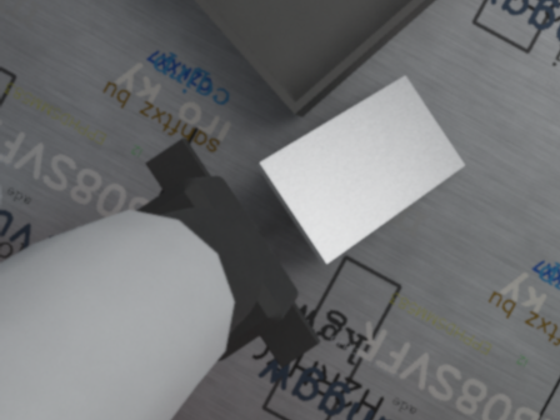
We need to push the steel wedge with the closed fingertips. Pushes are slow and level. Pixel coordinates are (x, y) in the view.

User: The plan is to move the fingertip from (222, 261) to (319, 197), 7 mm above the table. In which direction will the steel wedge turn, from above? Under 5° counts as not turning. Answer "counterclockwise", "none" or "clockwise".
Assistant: none
